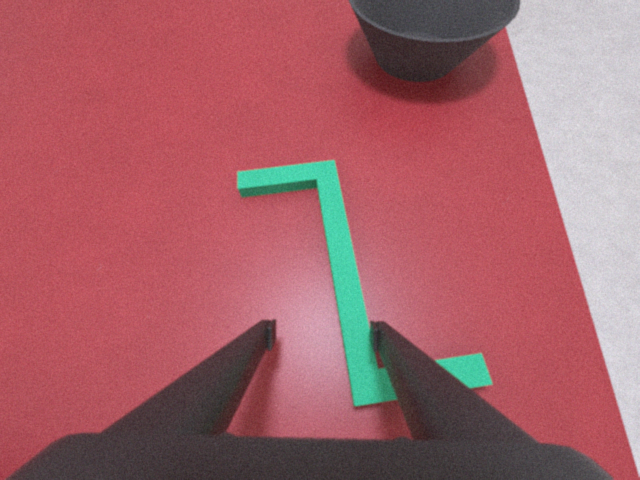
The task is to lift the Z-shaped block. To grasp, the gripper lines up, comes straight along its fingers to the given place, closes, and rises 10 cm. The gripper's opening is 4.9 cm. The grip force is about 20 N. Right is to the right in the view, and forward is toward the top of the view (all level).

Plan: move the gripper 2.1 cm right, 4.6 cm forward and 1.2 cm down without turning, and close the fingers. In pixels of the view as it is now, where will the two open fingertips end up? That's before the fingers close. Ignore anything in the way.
[316, 258] and [394, 258]

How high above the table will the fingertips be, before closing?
1.2 cm

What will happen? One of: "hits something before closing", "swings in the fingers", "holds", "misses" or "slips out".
holds

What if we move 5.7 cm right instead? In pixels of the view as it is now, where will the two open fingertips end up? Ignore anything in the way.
[385, 328] and [480, 330]

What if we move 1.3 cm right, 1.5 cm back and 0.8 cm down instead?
[302, 361] and [395, 363]

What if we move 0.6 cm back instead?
[275, 341] and [370, 343]

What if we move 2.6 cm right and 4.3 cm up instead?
[325, 307] and [449, 309]
